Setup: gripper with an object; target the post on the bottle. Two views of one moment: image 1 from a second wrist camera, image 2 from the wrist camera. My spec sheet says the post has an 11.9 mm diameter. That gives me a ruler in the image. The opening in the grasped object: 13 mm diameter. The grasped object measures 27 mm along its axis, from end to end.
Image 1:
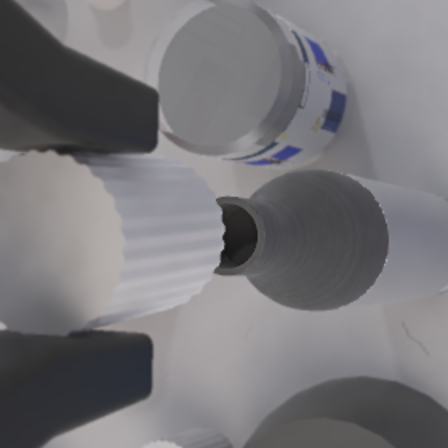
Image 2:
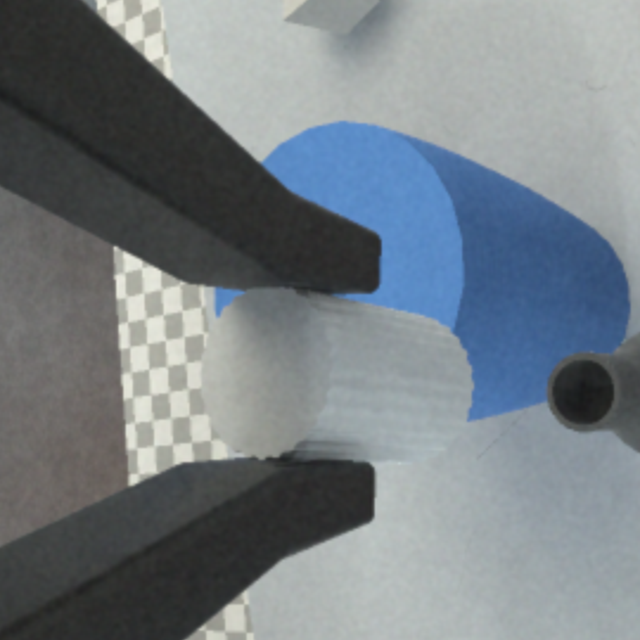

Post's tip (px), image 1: (226, 236)
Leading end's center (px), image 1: (150, 232)
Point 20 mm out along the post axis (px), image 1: (171, 233)
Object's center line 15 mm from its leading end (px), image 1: (94, 238)
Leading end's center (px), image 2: (408, 389)
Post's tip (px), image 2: (582, 392)
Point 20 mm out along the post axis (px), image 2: (519, 391)
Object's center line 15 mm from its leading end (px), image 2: (333, 379)
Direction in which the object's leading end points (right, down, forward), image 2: [0.63, 0.08, 0.77]
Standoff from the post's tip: 38.5 mm
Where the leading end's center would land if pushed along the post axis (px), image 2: (548, 390)
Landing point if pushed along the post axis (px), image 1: (262, 237)

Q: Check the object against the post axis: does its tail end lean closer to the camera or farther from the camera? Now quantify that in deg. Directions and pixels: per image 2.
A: 1.3° farther

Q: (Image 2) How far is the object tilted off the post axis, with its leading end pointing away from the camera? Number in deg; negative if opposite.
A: -1.3

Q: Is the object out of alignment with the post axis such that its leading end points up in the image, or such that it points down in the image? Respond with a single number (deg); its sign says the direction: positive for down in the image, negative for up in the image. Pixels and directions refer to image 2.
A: 3.7

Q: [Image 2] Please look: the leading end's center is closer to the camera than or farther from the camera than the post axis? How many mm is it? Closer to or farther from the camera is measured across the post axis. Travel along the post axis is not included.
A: 5.5 mm farther

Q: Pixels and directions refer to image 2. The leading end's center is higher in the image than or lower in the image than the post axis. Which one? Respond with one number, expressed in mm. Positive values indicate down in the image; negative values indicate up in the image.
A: -0.2
